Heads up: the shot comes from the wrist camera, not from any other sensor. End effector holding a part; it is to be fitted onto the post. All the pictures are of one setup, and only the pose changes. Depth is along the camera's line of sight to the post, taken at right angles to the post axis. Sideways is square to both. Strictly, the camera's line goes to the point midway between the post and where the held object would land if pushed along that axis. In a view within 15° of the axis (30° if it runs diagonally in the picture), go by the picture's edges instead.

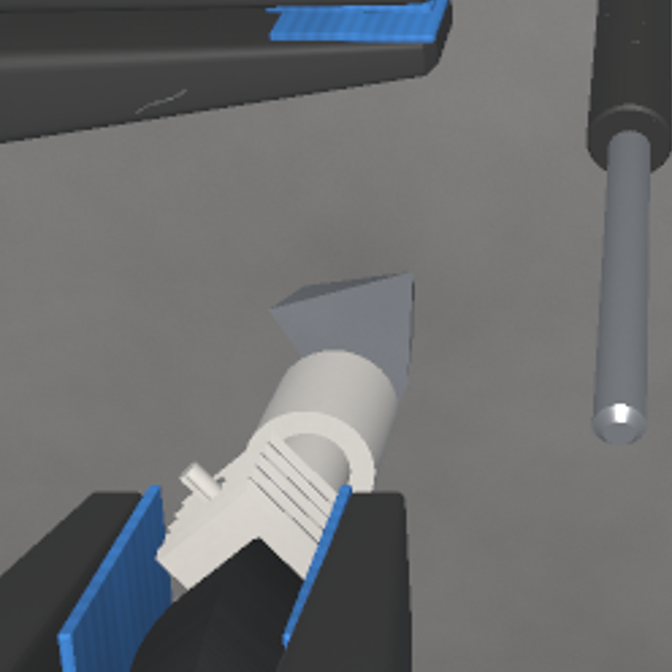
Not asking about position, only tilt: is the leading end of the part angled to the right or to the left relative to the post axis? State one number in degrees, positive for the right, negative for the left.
+2
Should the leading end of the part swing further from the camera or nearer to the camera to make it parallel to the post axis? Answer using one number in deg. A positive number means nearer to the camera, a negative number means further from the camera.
+14
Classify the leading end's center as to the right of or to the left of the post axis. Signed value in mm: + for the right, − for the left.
-34.5

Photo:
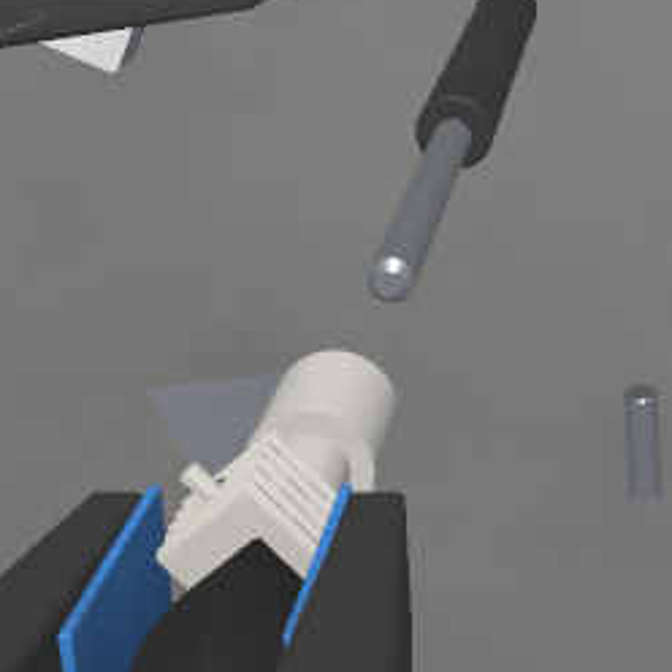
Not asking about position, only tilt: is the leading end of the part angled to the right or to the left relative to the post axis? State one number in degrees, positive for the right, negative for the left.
0
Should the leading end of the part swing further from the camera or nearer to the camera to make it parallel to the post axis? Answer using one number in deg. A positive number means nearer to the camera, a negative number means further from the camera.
0
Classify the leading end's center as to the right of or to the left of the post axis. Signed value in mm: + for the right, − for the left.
0.0

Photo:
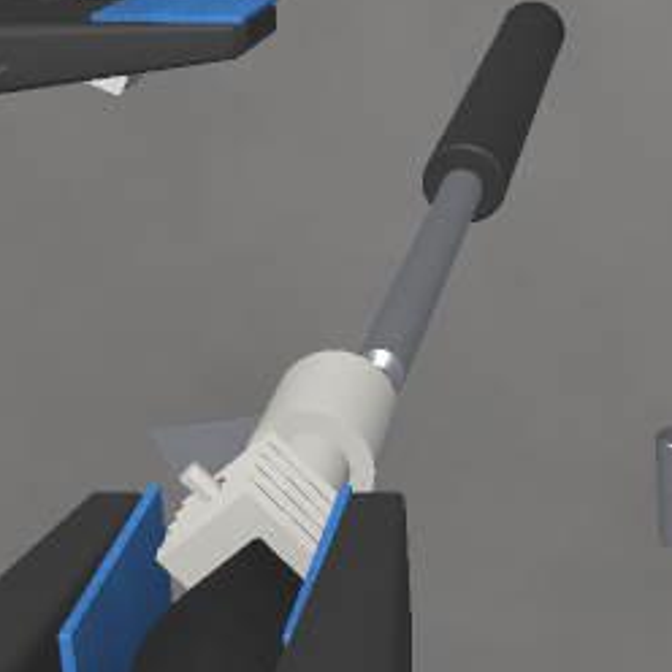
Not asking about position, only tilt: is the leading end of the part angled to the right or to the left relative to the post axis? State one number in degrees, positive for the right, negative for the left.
-1
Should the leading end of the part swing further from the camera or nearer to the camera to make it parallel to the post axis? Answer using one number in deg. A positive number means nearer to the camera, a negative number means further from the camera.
+2
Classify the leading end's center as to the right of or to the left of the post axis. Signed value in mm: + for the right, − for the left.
-3.0

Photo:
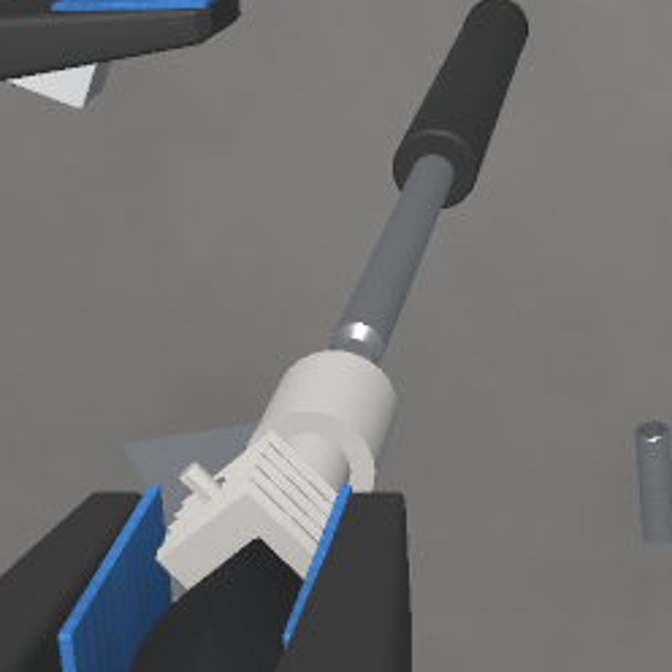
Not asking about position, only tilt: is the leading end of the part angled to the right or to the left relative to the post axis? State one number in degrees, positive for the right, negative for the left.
0
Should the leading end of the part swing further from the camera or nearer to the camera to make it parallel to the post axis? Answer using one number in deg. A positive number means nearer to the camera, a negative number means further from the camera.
0
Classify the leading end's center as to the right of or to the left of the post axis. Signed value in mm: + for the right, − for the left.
+0.6

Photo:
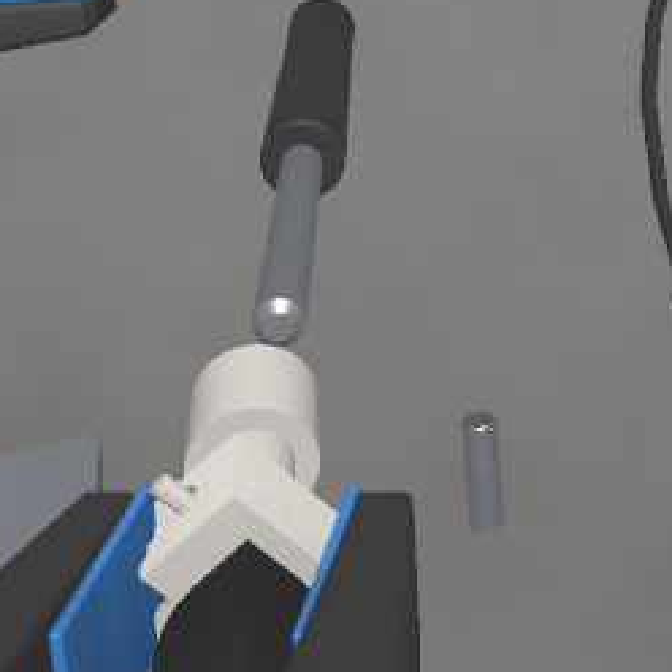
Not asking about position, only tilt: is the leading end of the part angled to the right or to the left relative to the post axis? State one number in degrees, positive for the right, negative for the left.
-4
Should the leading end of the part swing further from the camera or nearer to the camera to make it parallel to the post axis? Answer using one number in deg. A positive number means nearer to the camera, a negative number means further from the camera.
-2
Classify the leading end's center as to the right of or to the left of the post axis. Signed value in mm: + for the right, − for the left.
-1.4

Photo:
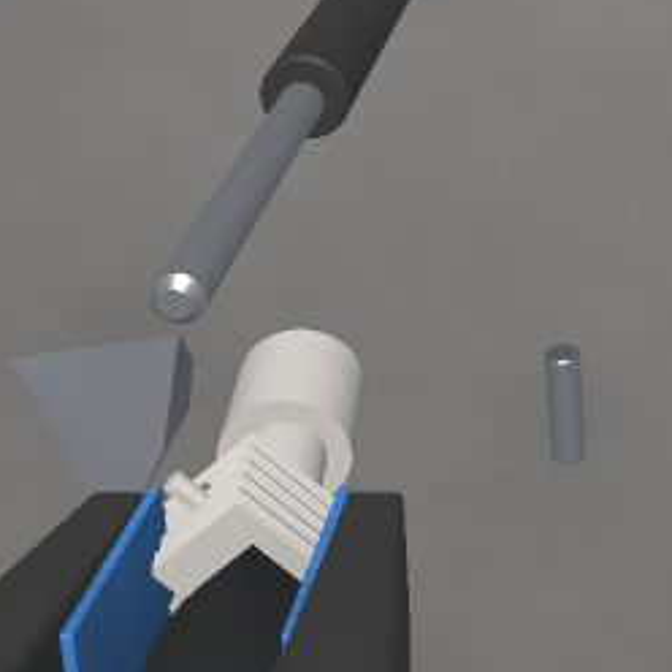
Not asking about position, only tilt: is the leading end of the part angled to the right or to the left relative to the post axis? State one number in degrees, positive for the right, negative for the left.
-6
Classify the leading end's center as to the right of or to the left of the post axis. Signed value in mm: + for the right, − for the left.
+17.3

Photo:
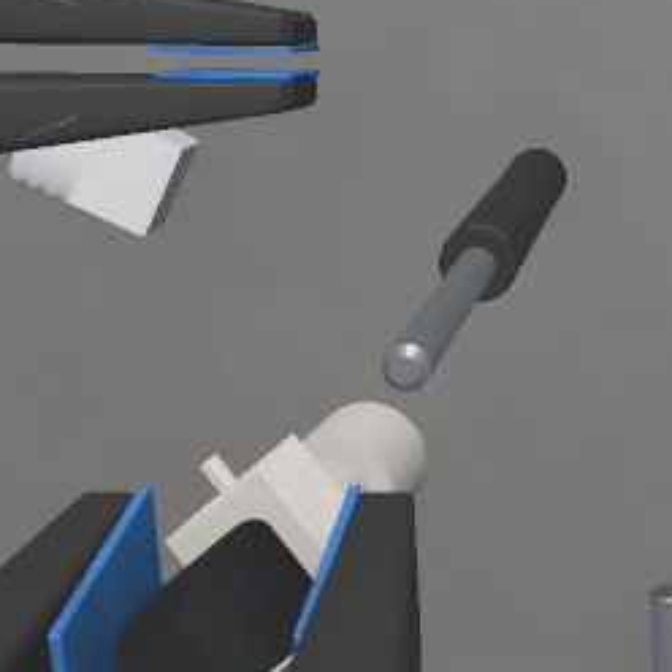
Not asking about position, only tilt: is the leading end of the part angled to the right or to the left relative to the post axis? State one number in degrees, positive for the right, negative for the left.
+4
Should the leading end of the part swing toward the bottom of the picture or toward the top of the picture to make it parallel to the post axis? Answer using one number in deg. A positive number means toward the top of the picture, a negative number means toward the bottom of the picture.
+2
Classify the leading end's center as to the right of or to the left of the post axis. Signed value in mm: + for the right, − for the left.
+1.1

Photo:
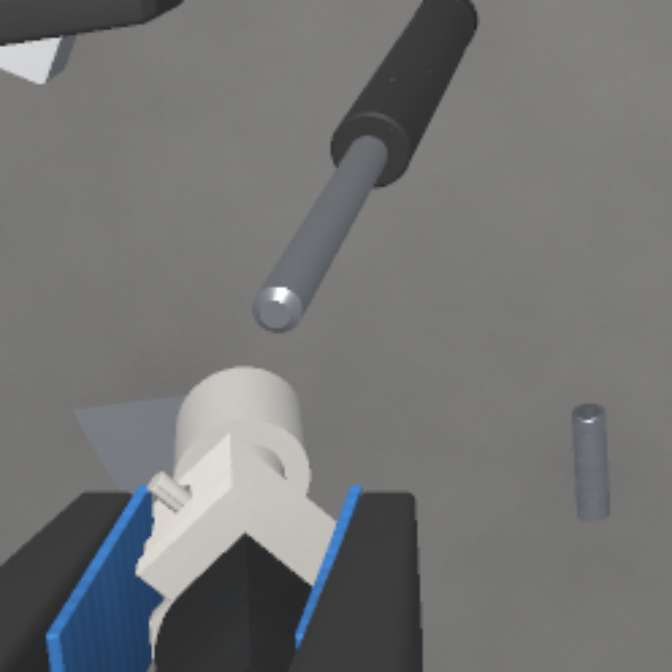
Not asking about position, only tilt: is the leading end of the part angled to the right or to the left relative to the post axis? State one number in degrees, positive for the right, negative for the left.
-13
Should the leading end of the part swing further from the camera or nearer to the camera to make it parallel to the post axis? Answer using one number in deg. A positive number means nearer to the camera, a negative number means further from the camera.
+12
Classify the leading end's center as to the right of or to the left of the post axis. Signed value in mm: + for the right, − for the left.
+2.9
